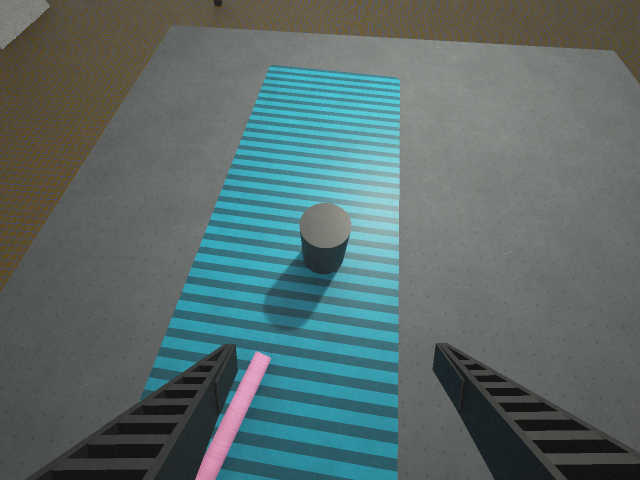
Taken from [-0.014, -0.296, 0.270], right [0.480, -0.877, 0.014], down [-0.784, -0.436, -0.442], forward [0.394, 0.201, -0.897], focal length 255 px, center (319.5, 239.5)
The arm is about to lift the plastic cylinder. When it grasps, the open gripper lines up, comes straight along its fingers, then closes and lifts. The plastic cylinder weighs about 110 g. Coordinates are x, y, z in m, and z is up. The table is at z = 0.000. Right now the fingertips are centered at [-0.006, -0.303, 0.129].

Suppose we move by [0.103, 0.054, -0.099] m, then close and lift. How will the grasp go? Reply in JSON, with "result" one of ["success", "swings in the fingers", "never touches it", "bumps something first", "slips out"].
{"result": "success"}

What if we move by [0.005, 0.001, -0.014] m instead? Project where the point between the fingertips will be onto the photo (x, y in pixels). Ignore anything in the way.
[337, 348]

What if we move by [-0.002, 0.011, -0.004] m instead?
[315, 349]

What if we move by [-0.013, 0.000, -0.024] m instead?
[322, 380]

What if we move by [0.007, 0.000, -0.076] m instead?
[333, 351]
